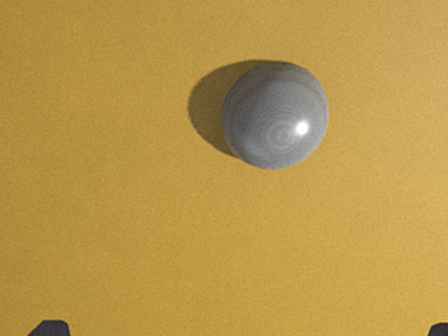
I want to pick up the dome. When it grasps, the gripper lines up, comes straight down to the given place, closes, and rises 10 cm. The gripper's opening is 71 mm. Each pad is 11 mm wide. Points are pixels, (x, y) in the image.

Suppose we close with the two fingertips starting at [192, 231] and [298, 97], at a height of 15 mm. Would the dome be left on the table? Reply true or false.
true
